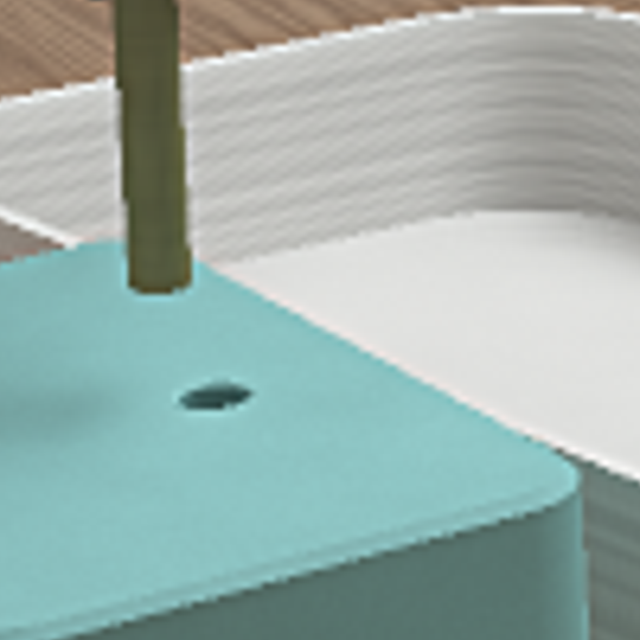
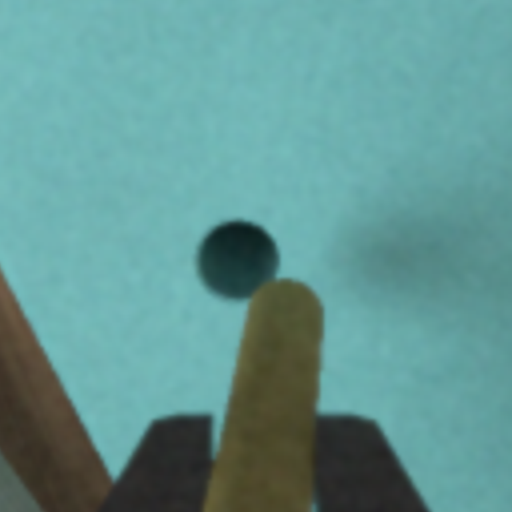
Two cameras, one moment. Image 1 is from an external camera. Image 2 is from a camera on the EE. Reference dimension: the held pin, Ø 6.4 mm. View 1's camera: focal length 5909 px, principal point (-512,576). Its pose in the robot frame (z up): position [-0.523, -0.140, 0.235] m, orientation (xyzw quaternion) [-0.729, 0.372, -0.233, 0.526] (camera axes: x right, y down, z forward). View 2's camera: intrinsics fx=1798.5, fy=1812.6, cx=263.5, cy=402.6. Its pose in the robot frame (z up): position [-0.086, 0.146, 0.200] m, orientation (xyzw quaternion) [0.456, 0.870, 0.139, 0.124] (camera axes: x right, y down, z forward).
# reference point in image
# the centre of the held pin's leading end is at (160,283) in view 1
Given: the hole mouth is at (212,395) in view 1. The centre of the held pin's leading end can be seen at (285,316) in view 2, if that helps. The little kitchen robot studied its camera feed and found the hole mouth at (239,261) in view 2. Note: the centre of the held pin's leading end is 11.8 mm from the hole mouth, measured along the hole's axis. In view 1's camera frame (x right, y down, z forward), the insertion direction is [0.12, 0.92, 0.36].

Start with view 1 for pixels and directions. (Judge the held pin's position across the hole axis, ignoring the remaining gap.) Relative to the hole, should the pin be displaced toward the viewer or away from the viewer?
Toward the viewer
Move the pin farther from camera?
No
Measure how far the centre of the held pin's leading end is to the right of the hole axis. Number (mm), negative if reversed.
-4.2
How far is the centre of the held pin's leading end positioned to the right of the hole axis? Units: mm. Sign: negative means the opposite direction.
-4.2
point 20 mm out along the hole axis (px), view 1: (196,207)
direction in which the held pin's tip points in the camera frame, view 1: [0.09, 0.93, 0.36]
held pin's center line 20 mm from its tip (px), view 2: (274,395)
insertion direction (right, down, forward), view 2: [0.02, -0.33, 0.95]
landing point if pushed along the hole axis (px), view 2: (286,278)
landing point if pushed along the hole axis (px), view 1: (169,394)
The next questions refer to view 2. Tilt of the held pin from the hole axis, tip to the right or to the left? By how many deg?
2° right
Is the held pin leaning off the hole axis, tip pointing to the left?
no
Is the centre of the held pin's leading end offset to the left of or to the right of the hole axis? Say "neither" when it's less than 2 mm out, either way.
right
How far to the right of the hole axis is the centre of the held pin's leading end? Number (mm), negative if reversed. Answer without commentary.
4.2
